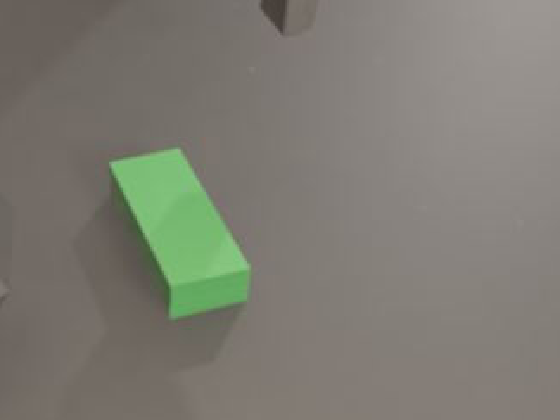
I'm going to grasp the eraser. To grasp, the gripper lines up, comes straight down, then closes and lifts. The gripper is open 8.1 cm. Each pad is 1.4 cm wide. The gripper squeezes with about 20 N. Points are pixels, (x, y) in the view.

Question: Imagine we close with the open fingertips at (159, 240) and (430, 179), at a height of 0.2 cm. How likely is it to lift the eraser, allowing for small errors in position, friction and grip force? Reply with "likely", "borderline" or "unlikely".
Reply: unlikely
